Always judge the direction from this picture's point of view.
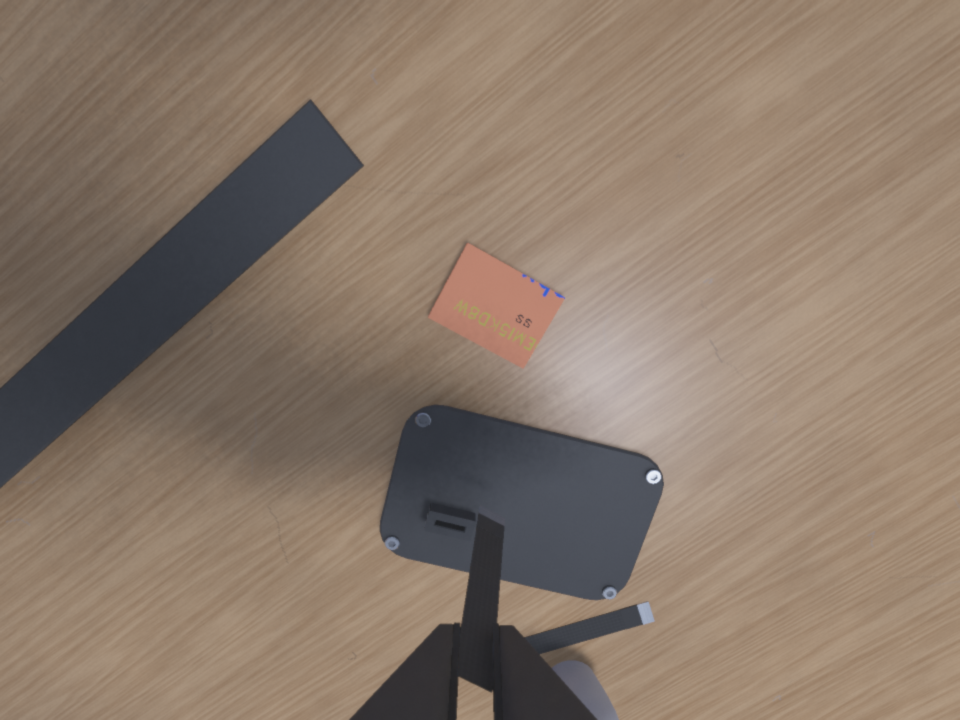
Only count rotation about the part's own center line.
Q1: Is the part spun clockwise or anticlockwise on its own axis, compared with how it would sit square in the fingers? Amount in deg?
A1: 27° clockwise
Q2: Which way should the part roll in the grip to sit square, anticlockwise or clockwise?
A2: Anticlockwise
